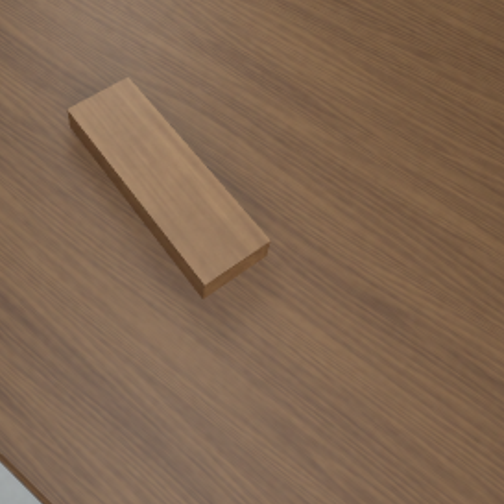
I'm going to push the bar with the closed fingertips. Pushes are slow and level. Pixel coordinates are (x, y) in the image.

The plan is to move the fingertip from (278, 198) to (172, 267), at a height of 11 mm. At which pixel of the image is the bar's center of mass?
(162, 179)

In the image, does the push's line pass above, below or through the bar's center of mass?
Below it

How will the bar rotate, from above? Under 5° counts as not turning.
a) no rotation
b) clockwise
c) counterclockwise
b
